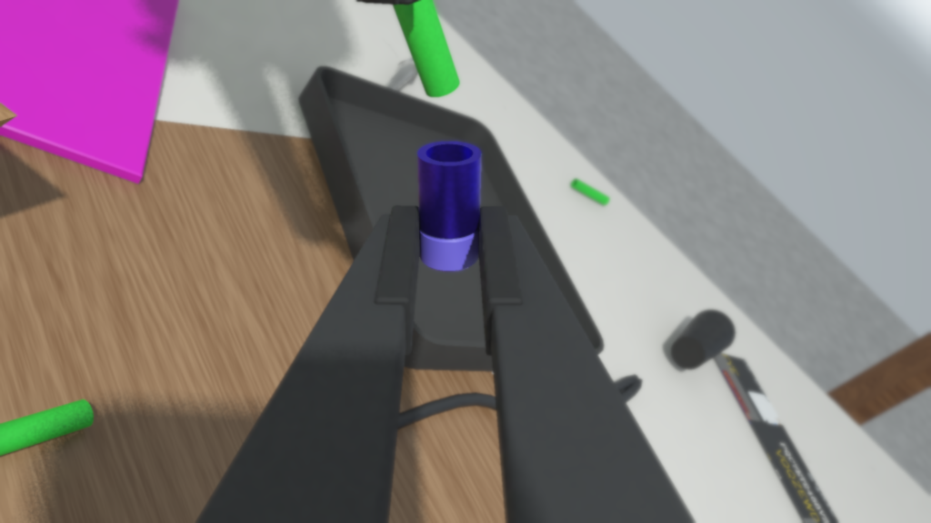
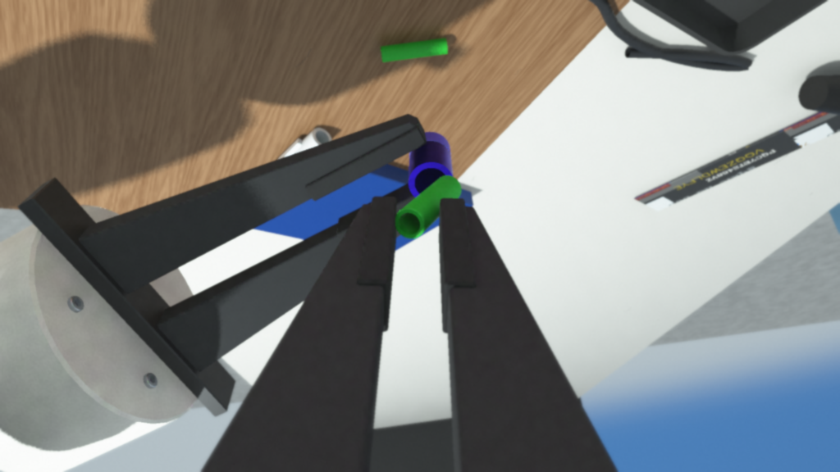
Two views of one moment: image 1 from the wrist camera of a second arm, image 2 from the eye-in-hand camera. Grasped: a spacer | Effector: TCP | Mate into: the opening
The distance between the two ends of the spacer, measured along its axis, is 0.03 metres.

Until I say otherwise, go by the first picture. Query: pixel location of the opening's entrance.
[449, 152]
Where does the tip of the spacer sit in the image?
[442, 87]
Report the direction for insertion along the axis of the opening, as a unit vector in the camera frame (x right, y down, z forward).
[-0.01, 0.85, 0.52]
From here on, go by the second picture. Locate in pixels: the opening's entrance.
[431, 183]
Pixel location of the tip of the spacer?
[448, 188]
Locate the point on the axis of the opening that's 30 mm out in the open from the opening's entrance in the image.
[433, 237]
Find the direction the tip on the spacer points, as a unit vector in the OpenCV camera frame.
[0.33, -0.33, 0.89]
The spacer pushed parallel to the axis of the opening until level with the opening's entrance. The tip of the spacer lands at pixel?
[446, 170]
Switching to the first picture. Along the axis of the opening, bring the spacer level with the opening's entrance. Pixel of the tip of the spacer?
[442, 142]
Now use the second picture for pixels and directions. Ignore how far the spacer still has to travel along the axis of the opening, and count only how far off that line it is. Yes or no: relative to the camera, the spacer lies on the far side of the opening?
No
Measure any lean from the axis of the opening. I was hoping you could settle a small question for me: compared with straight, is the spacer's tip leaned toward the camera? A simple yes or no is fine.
No
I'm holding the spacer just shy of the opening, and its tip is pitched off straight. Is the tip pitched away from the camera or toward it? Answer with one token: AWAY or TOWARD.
AWAY
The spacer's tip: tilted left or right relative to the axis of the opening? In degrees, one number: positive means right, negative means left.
18
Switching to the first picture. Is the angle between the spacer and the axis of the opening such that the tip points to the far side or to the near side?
Far side
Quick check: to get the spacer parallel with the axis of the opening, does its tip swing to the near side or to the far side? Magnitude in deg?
Near side, 13°
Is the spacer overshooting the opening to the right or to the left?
left
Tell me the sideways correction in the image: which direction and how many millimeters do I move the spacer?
Right, 1 mm
